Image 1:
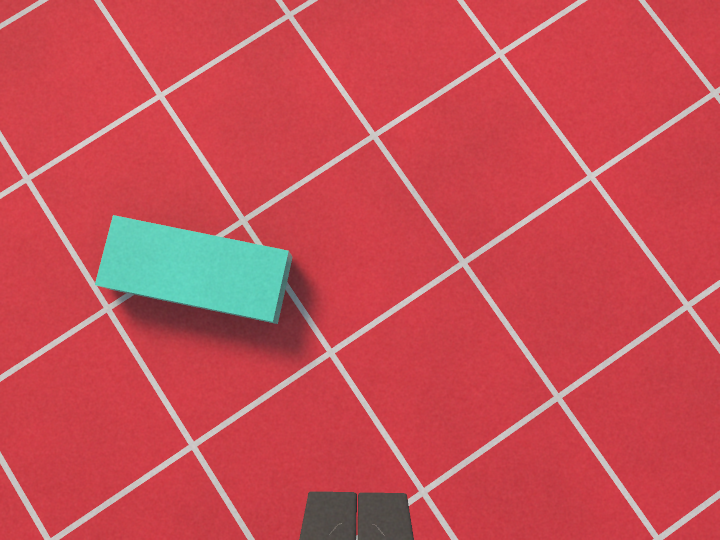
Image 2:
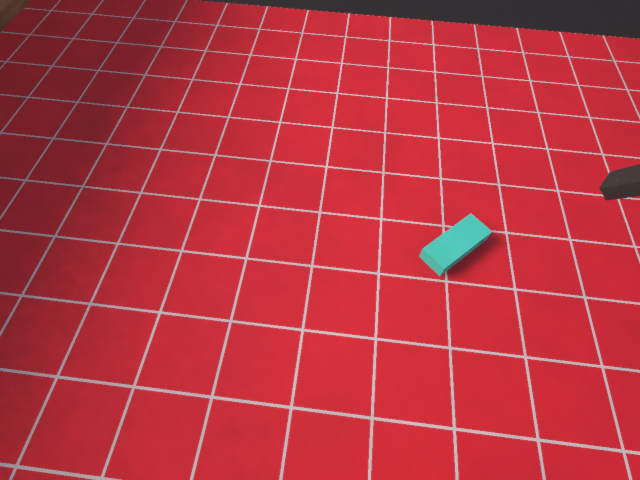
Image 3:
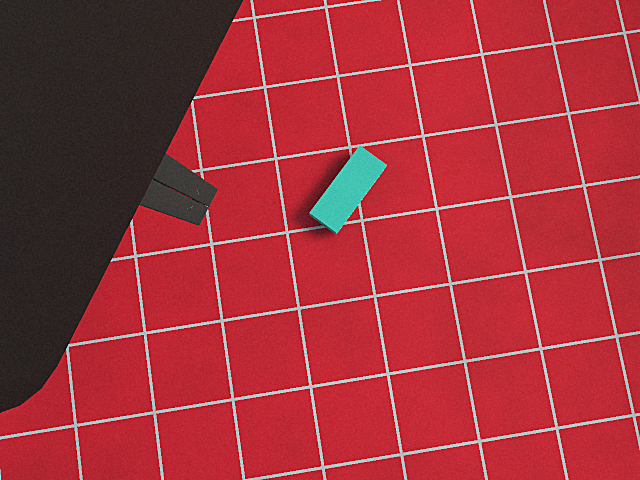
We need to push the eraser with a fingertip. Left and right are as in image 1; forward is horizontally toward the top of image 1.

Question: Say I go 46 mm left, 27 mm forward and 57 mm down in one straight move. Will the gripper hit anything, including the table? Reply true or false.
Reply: false
